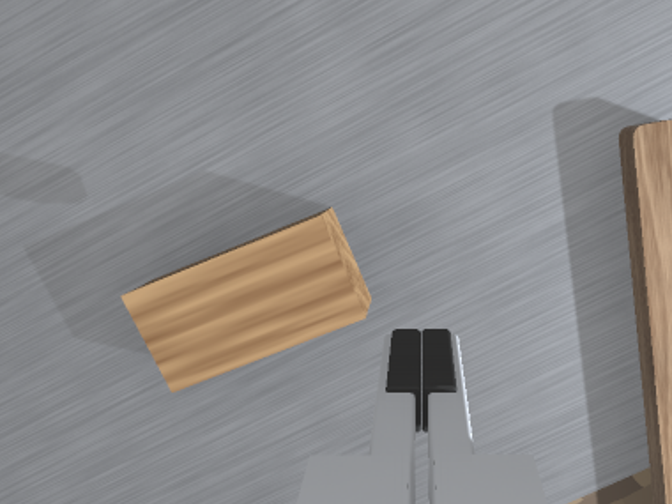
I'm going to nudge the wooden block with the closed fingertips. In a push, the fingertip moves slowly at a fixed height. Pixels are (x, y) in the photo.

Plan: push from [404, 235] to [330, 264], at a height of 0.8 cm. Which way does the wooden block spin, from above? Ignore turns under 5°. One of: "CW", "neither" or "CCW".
neither
